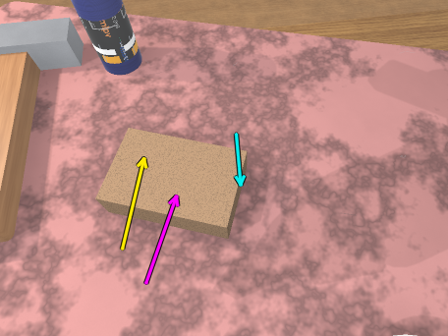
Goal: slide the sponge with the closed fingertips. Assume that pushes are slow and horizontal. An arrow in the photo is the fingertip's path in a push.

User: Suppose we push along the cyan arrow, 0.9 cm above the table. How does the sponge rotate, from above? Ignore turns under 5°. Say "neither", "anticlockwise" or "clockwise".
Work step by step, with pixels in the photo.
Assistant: The push goes from (236, 134) to (240, 184).
In the photo, it goes mostly down.
The center of mass is at (177, 181).
The push's line passes right of the center of mass.
Pushing down, right of the center of mass, turns it clockwise.
Answer: clockwise
